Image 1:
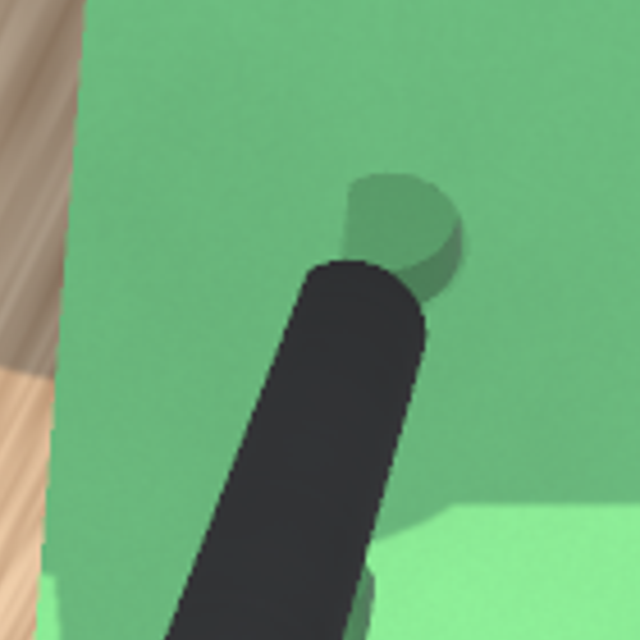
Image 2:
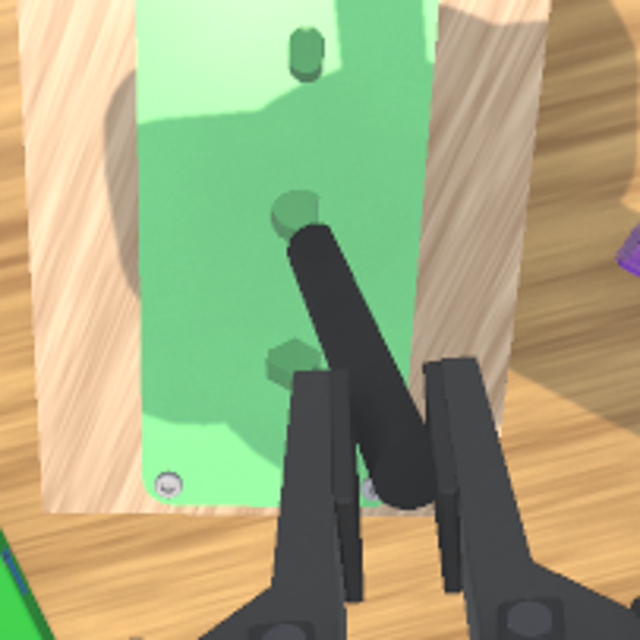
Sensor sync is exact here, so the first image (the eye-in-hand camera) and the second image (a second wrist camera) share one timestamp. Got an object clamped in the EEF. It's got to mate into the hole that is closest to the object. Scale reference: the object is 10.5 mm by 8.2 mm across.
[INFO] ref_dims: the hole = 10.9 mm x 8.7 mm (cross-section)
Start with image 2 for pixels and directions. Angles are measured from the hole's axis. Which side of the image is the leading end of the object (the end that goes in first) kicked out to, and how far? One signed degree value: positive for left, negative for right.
8°
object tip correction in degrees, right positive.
8
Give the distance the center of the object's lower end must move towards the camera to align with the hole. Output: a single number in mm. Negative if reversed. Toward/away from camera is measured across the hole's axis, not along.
+0.6
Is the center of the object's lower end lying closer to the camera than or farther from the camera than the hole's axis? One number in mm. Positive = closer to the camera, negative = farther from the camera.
-0.6
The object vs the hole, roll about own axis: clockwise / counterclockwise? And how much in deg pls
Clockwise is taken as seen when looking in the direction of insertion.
8 deg counterclockwise
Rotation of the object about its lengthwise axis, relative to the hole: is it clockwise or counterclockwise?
Counterclockwise
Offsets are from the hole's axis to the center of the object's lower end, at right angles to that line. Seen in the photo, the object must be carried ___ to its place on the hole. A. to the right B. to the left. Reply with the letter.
B
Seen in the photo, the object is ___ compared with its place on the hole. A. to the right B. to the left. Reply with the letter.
A
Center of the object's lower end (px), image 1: (351,330)
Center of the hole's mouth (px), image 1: (389,247)
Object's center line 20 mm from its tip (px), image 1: (305,466)
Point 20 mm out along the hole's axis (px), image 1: (392,370)
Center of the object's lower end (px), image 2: (315,250)
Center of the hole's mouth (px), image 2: (299,217)
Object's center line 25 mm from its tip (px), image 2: (339,305)
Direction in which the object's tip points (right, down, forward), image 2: [-0.24, -0.39, 0.89]
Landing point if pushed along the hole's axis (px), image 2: (314,220)
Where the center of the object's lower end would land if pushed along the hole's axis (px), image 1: (351,237)
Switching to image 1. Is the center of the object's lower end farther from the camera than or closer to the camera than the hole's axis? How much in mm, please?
0.9 mm closer
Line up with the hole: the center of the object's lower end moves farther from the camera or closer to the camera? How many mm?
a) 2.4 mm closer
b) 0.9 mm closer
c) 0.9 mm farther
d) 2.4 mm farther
c
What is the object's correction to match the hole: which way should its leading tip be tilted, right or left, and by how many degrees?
Left, 8 degrees
